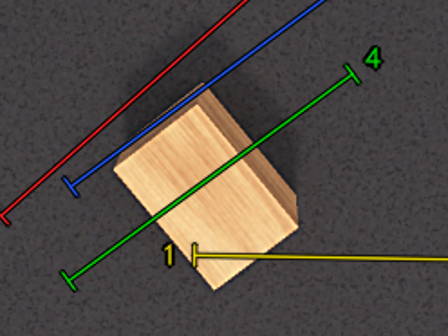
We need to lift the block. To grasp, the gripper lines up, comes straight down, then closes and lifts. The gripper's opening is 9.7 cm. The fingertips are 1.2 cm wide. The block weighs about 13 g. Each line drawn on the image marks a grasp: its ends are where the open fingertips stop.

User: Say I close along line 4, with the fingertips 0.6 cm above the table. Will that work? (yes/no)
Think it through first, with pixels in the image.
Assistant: Open fingertips: [68, 280] and [352, 74]
Way in: clear.
The fingers overlap it by 1.3 cm from their tips.
Width at the pads: 2.7 cm
Once gripped, the pads press on it head-on.
Weight: about 13 g
Center of mass: [208, 182], 0.0 cm horizontally from the middle of where it's gripped
The pads can hold that.
Answer: yes
